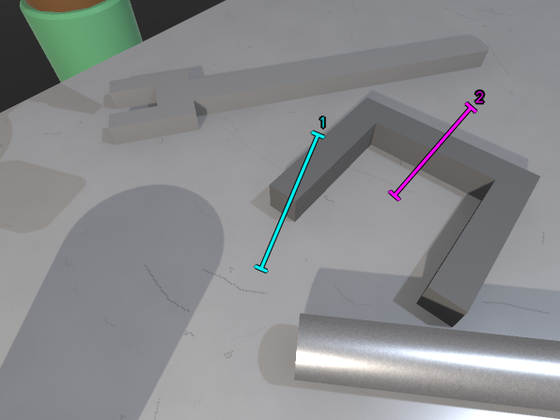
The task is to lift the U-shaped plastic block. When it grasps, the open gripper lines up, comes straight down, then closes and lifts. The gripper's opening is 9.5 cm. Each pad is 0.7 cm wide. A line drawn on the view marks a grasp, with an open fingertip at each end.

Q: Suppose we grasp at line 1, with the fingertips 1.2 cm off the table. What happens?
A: It slips out as the fingers close.
